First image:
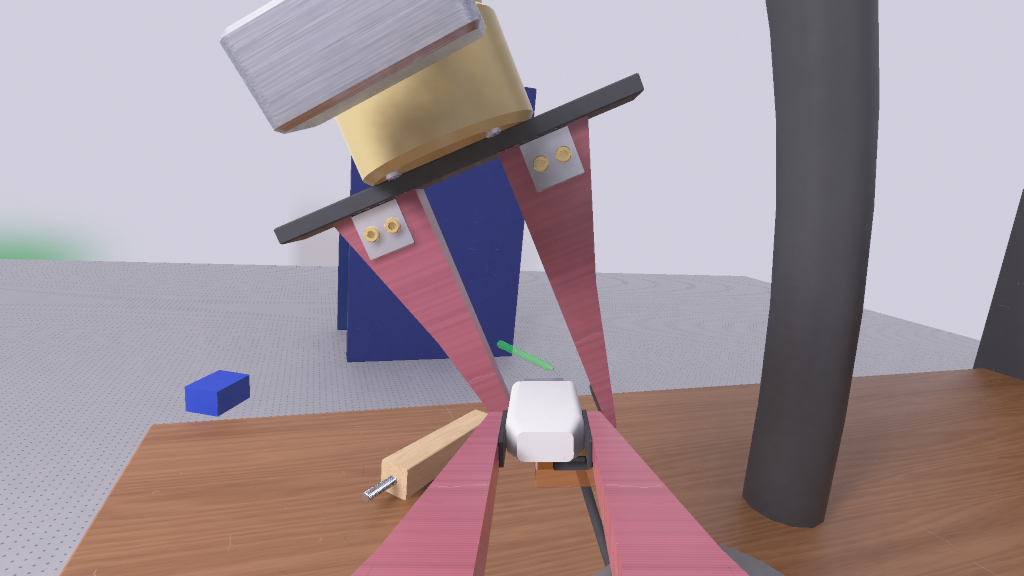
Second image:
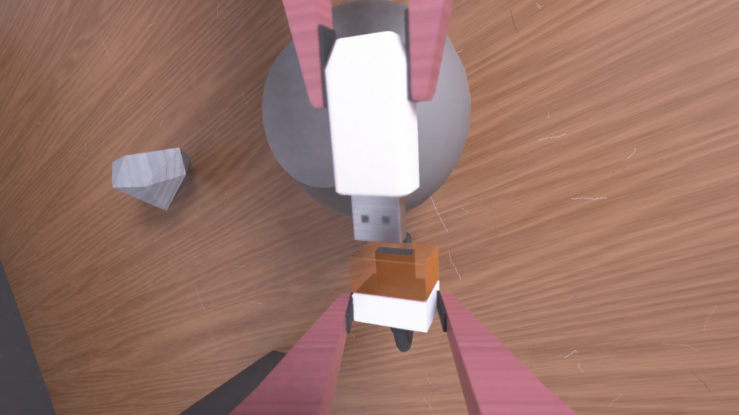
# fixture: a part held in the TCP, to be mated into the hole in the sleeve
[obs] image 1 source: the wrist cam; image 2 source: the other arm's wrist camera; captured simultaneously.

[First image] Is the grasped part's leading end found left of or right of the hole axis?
left
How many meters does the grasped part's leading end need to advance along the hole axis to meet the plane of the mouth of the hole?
0.0158 m
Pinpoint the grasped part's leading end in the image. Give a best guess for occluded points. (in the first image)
[544, 385]
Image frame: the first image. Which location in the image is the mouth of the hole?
[571, 463]
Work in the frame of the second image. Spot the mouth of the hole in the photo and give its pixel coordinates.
[394, 250]
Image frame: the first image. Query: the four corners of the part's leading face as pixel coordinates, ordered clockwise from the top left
[524, 378], [563, 377], [563, 391], [524, 392]
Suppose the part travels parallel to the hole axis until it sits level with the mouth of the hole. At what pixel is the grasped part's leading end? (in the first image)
[543, 370]
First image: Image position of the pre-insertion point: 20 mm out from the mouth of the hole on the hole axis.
[575, 492]
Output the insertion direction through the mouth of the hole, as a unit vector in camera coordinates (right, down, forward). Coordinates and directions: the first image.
[0.05, -0.13, 0.99]
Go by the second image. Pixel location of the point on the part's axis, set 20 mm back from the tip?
[375, 157]
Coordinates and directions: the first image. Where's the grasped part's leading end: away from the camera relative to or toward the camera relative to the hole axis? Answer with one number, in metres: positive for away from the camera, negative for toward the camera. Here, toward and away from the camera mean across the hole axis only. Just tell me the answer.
-0.0337
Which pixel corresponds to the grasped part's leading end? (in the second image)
[380, 239]
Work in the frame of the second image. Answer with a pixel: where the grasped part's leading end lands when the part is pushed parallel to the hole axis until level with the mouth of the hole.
[384, 298]
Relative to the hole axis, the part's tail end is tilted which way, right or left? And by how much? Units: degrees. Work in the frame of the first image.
0.0°
